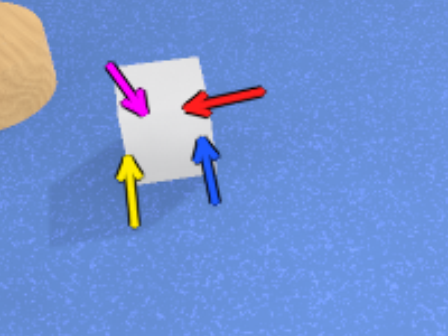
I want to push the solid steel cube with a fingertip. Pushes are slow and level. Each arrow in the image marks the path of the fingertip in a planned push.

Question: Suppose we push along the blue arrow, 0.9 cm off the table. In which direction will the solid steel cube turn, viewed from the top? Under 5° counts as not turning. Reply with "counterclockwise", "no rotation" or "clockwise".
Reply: counterclockwise
